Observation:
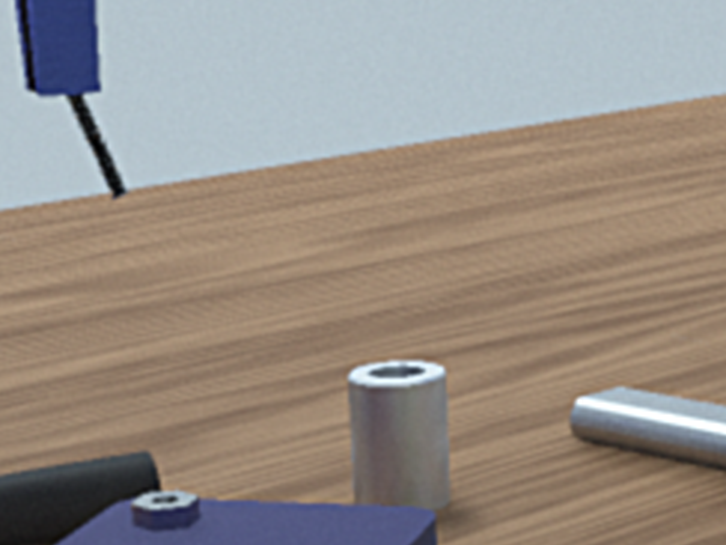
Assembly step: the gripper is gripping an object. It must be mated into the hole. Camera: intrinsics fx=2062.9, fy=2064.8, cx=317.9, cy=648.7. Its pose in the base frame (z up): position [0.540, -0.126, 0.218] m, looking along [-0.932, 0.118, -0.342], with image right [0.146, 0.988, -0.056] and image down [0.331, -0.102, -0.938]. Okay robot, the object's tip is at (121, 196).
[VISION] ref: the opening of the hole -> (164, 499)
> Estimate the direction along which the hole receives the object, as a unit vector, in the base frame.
[0.00, 0.00, -1.00]
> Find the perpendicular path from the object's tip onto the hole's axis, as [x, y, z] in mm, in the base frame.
[1.6, 2.5, 0.0]
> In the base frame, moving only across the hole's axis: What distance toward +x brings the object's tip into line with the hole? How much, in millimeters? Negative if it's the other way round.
+1.6
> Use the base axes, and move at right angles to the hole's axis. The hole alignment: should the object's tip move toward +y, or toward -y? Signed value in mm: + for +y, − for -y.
+2.5
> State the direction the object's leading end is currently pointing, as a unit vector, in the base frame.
[0.13, 0.34, -0.93]
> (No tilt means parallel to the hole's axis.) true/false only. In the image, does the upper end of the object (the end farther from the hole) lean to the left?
true
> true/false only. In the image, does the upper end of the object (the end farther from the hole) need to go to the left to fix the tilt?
false
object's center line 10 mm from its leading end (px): (91, 131)
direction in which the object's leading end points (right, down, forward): [0.41, 0.88, 0.23]
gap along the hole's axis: 45.1 mm
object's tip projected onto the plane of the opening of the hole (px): (147, 498)
